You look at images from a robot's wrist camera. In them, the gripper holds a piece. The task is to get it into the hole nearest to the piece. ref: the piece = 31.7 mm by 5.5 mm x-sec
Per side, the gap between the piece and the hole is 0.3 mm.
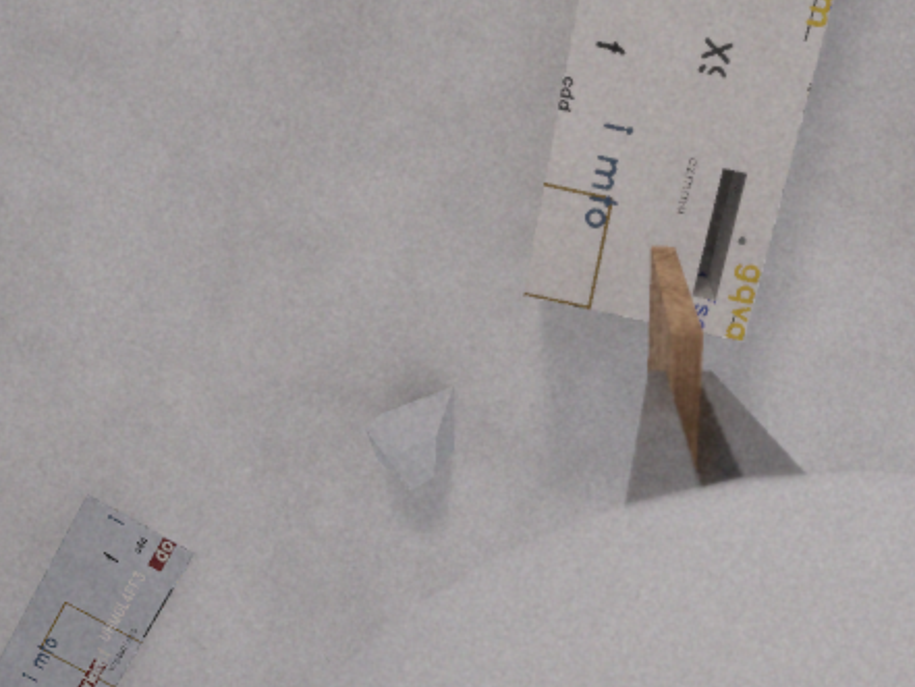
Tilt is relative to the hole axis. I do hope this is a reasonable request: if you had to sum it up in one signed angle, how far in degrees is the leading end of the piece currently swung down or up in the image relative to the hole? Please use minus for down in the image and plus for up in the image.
+2°

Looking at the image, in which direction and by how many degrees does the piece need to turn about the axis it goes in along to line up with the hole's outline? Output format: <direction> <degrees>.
clockwise 11

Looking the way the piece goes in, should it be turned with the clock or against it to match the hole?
With it

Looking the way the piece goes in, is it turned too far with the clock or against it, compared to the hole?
Against it

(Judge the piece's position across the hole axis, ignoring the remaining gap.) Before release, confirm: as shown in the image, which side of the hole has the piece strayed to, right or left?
Left

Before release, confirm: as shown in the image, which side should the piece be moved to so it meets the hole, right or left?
Right

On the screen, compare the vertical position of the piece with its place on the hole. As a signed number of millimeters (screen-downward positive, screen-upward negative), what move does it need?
-15.7 mm

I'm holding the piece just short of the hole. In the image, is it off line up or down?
down

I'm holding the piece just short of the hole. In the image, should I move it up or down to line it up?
up

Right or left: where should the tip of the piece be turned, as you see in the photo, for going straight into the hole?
right
